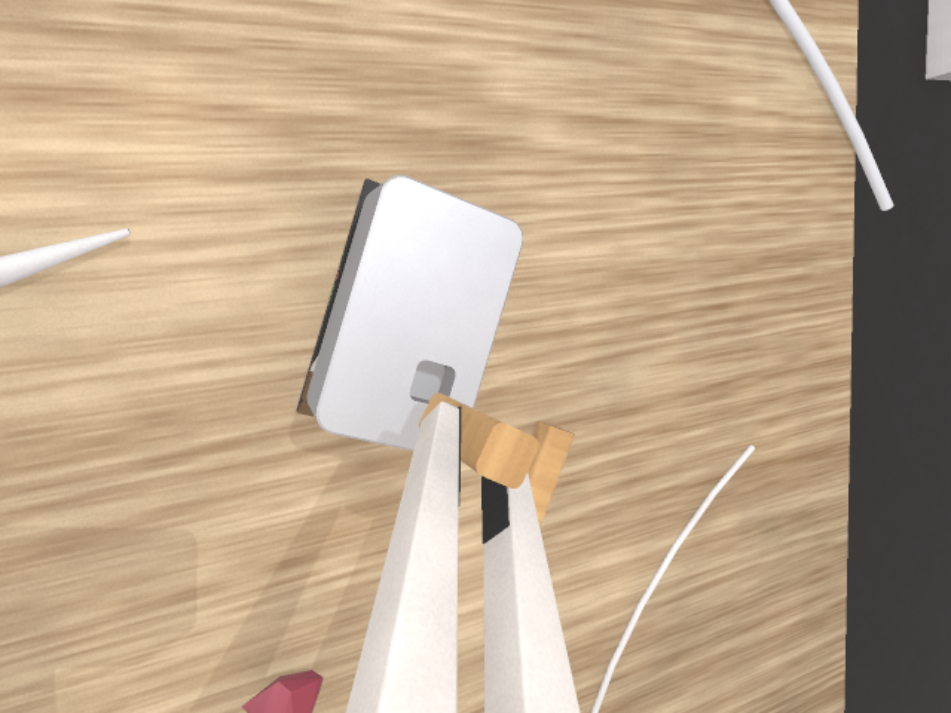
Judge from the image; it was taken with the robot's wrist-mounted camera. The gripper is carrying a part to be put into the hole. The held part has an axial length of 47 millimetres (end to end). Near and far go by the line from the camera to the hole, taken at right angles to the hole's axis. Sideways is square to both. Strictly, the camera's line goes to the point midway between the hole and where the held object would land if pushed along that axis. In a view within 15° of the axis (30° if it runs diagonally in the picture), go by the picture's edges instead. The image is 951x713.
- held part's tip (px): [443, 418]
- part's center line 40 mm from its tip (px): [496, 449]
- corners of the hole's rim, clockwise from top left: [419, 358], [457, 368], [445, 408], [407, 398]
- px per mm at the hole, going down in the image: 3.1
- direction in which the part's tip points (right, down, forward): [-0.36, -0.08, 0.93]
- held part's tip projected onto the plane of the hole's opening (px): [430, 409]
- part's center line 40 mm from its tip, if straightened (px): [497, 454]
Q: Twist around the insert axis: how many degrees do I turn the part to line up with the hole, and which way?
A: 10°, counterclockwise
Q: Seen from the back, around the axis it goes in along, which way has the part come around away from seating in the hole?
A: Clockwise
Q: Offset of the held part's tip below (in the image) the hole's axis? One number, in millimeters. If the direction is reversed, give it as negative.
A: 7.5
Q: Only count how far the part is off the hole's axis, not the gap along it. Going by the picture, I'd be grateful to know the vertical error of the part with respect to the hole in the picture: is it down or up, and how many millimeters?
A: Down, 7.5 mm
